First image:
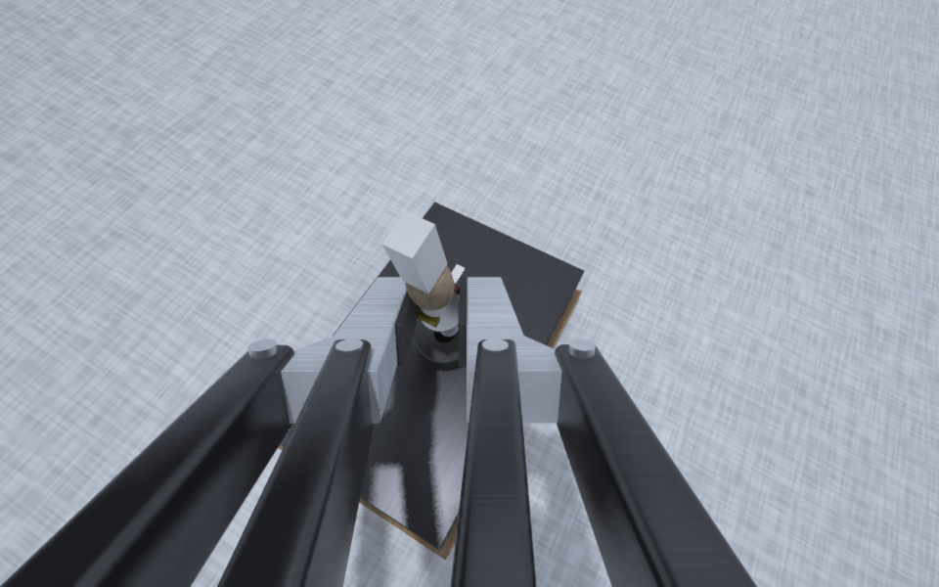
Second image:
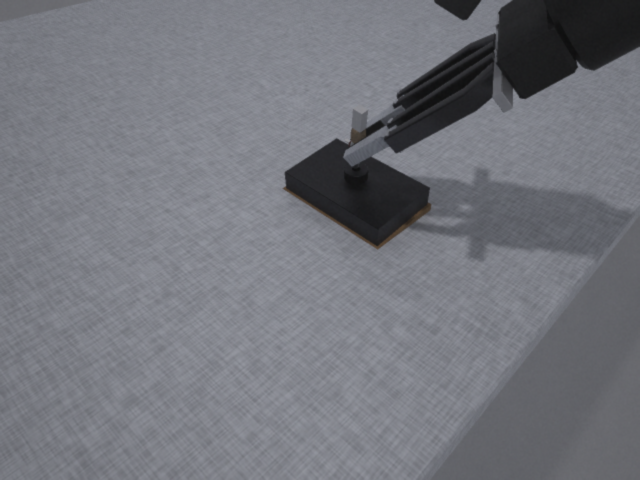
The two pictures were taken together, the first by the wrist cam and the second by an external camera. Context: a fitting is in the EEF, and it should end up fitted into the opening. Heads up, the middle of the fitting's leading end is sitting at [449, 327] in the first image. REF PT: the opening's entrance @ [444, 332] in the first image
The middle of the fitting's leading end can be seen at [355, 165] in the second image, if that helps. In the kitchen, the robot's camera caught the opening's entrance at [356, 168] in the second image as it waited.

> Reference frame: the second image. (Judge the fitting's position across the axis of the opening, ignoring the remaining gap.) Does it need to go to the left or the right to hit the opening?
right
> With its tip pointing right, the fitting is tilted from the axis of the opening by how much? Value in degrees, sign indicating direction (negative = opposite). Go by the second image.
-3
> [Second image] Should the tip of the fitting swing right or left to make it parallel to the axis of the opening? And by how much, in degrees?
3° right
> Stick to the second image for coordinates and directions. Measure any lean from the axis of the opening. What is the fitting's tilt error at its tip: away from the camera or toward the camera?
The tip is off by 7° away from the camera.
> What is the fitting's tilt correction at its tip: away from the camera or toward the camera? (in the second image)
The tip needs 7° toward the camera.
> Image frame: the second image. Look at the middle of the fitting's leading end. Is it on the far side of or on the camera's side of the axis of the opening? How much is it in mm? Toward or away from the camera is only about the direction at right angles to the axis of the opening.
2 mm to the far side
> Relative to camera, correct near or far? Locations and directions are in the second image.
Near
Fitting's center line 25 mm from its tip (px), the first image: [435, 296]
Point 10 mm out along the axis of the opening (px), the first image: [442, 319]
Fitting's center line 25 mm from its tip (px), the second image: [357, 142]
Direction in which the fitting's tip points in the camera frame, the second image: [-0.01, 0.60, 0.80]
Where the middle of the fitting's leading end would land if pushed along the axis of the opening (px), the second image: [355, 167]
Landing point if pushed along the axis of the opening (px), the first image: [449, 329]
